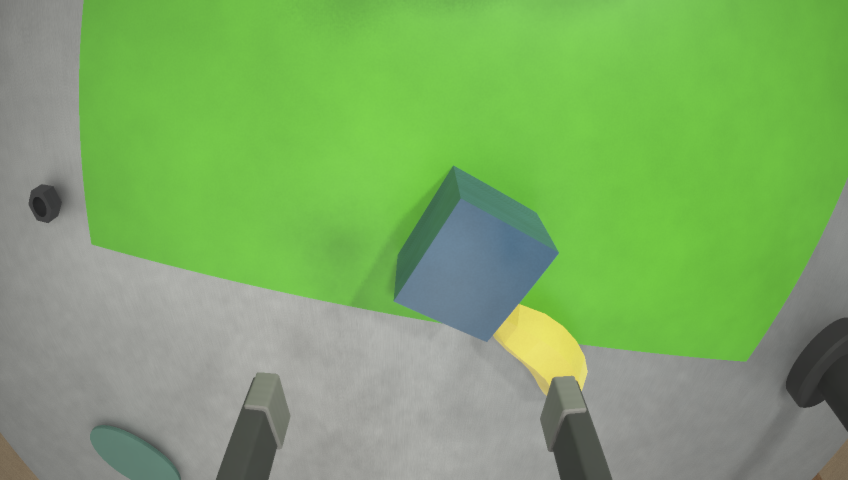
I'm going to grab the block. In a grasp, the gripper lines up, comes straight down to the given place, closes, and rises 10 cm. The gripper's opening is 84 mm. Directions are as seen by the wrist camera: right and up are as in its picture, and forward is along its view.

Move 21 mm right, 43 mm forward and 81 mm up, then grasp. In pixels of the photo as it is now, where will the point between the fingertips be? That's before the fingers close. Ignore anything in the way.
(469, 164)

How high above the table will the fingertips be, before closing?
13 mm

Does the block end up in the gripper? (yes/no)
no

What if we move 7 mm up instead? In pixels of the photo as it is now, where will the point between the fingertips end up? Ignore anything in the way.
(415, 380)

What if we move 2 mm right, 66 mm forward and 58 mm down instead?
(421, 460)

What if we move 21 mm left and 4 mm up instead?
(348, 388)

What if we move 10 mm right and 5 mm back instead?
(446, 407)
